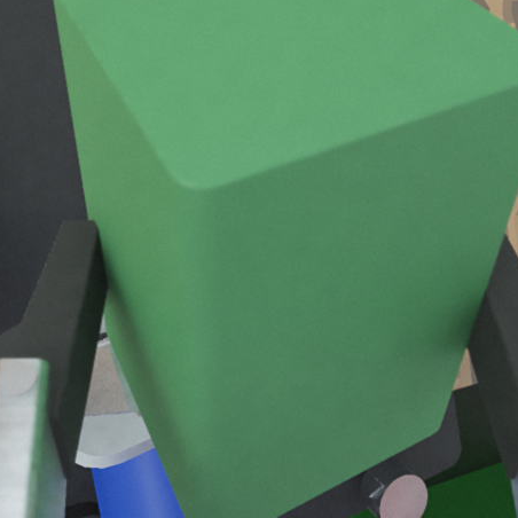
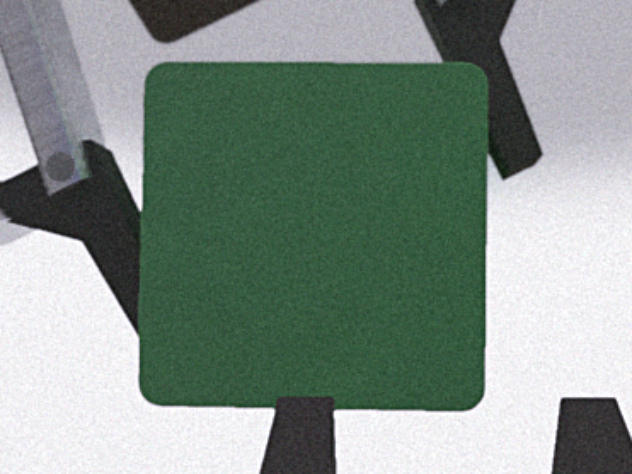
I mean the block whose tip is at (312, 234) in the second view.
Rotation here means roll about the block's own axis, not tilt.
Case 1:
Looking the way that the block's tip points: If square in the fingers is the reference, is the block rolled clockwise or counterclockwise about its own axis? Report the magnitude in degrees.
counterclockwise, 27°
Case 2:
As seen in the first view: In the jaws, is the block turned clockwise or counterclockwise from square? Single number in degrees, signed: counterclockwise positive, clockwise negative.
+27
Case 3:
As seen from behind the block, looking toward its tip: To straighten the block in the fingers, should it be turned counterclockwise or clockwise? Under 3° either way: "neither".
clockwise
